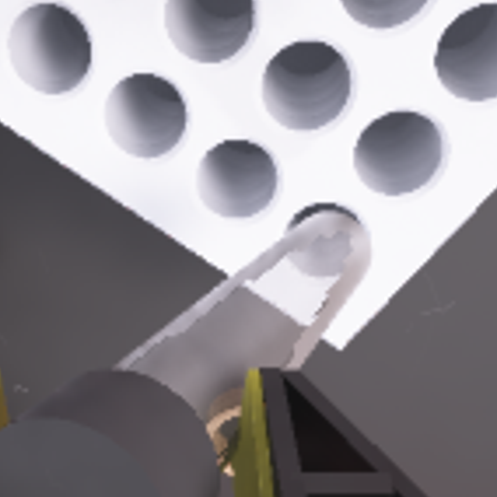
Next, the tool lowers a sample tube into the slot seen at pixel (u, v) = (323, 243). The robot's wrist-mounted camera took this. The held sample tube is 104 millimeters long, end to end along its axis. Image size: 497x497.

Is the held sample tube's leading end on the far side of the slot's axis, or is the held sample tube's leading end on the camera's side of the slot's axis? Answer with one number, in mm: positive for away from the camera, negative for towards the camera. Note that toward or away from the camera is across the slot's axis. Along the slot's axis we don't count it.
-13.0

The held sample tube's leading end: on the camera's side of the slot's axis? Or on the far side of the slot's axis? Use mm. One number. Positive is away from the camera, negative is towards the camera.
-13.0

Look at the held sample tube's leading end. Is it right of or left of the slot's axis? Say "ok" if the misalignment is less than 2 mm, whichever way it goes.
ok

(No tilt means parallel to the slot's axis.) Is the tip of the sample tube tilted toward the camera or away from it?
away

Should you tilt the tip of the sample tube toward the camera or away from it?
toward

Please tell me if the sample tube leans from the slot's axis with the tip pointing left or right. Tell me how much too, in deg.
Right, 12 degrees
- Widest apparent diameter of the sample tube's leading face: 77 px
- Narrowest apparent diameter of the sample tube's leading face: 75 px
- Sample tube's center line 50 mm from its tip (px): (252, 332)
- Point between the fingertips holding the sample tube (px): (123, 416)
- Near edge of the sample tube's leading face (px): (331, 215)
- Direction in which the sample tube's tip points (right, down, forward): [0.40, -0.37, 0.84]
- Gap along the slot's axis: 34.3 mm
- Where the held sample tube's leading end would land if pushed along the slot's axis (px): (328, 185)
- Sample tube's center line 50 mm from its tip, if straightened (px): (333, 410)
